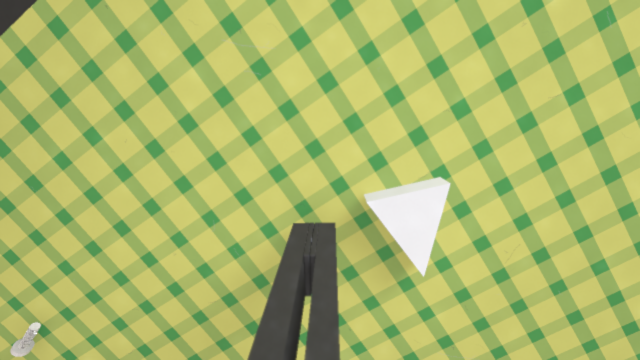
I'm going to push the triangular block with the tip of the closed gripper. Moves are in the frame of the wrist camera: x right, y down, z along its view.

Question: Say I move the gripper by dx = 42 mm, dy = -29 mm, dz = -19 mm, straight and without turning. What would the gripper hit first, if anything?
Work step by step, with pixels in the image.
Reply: Path of the gripper's tip: (315, 239) to (406, 183)
Height above the table: 5 mm to 15 mm
After 21 mm, a finger hits the triangular block at (368, 201).
Answer: The triangular block
